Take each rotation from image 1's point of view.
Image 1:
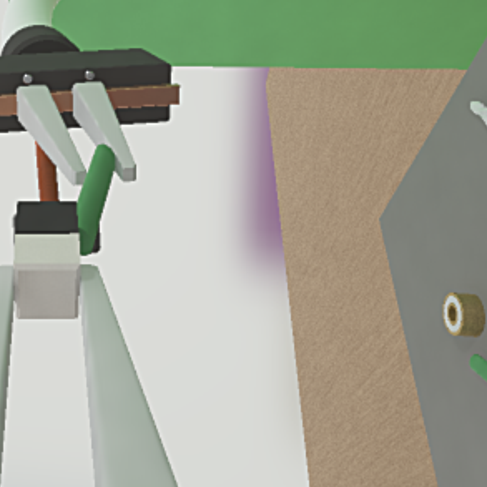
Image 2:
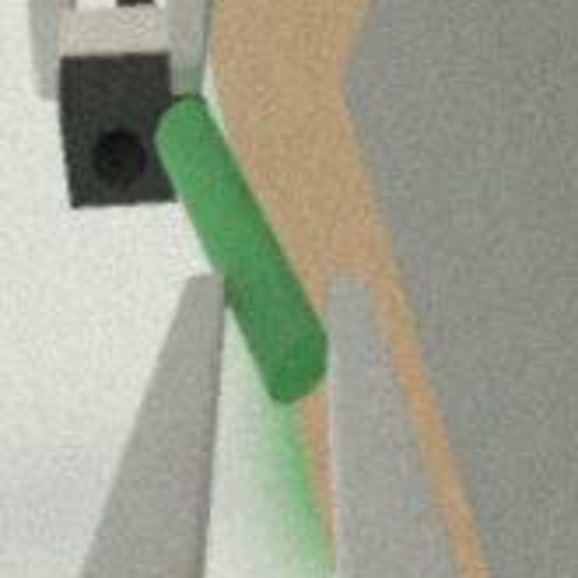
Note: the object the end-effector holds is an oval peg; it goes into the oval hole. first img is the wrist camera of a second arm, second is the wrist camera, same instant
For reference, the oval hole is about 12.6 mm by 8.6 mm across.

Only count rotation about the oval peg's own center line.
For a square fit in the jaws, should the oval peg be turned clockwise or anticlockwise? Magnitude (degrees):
Clockwise, 21°

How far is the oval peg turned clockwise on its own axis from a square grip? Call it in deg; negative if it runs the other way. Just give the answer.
-21
